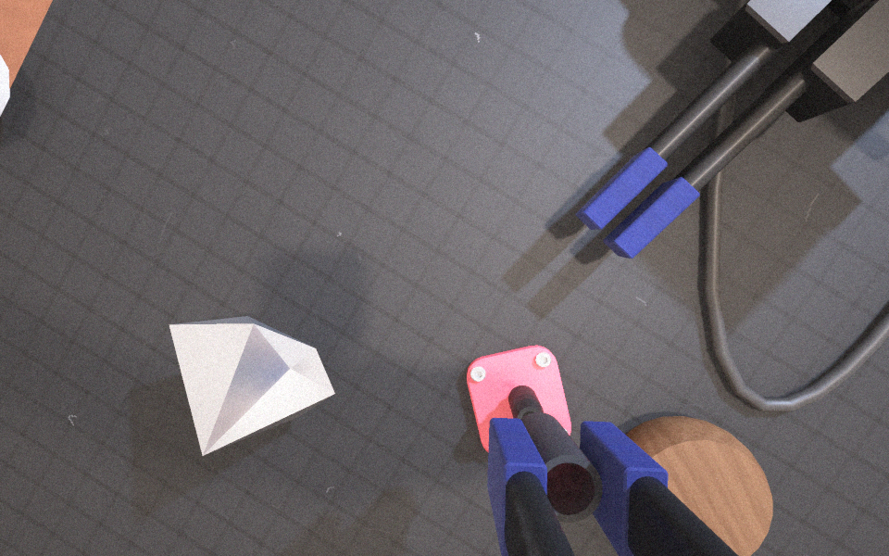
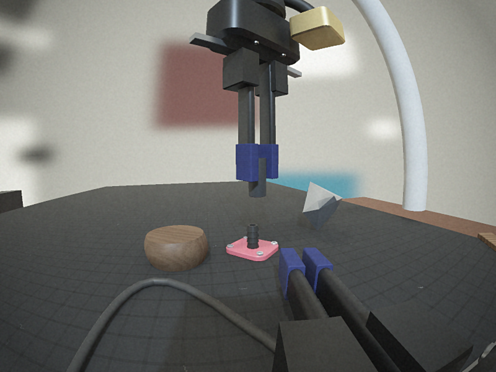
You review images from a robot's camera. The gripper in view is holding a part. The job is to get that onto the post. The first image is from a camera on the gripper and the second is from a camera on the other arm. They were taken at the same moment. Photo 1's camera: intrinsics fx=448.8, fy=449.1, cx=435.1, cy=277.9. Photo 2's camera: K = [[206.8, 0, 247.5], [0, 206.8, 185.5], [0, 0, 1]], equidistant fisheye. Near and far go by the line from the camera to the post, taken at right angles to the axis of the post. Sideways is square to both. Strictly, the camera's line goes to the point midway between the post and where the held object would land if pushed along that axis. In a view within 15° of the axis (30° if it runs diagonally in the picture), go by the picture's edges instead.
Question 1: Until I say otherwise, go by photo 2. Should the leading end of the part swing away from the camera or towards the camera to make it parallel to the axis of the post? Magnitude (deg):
towards, 4 deg

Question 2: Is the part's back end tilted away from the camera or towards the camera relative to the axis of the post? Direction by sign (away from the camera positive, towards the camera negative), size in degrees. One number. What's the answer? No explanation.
-4

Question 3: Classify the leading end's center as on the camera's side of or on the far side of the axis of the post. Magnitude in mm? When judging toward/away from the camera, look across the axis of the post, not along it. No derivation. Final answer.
camera's side, 2.5 mm

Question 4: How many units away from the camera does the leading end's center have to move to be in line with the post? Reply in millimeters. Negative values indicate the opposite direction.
+2.5
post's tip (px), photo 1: (530, 419)
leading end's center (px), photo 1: (538, 437)
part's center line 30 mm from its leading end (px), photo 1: (564, 482)
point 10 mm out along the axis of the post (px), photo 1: (534, 429)
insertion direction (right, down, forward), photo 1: [0.06, -0.07, 1.00]
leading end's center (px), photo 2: (257, 195)
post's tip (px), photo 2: (252, 225)
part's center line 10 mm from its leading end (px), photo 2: (257, 184)
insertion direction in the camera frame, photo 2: [0.02, 0.99, 0.10]
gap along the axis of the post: 28.1 mm
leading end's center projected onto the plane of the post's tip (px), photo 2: (257, 225)
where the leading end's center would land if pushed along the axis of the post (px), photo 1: (526, 405)
